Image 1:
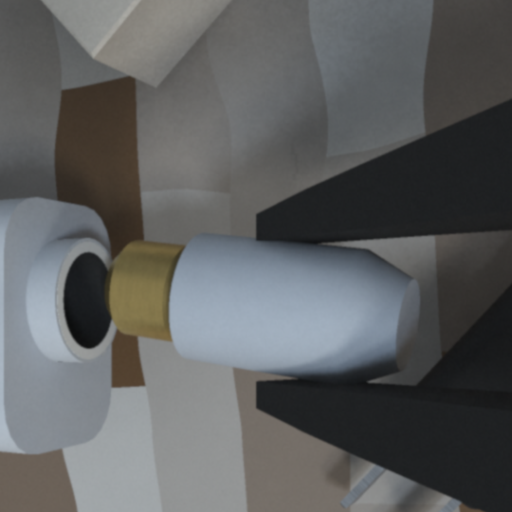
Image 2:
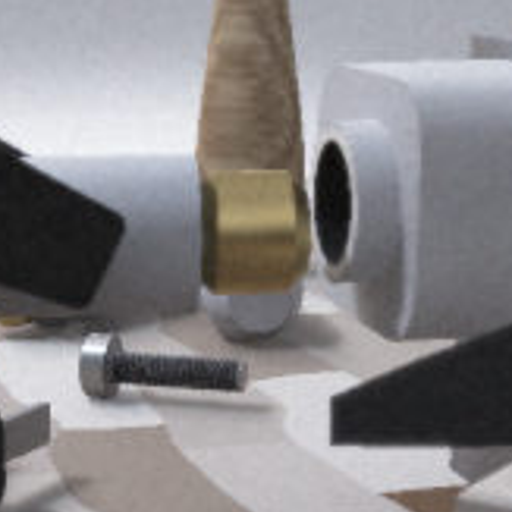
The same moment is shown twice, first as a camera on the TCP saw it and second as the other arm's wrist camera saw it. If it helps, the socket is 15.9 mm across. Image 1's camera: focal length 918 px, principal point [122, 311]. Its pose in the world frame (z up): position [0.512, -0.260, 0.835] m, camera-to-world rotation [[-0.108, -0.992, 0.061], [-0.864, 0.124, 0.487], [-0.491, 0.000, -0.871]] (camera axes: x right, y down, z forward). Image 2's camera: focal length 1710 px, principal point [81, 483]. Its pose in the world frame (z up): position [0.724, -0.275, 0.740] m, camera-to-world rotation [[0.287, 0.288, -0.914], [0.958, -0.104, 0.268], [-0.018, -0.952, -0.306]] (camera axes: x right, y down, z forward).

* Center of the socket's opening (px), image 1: [89, 300]
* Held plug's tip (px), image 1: [121, 285]
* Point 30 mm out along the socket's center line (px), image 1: [262, 299]
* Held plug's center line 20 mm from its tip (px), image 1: [233, 301]
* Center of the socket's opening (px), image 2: [332, 203]
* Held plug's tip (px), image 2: [304, 231]
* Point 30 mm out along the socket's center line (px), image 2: [100, 213]
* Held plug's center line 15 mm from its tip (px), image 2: [185, 234]
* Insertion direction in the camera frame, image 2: [0.99, -0.07, 0.15]
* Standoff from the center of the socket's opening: 4.4 mm
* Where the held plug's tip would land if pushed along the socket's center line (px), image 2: [337, 229]
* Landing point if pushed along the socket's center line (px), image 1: [99, 286]
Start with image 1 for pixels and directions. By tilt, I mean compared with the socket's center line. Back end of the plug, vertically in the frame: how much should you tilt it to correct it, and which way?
8°, up
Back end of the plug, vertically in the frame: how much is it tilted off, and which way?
8°, down
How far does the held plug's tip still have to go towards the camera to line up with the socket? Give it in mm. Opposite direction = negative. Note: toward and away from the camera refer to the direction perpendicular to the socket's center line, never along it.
3.1
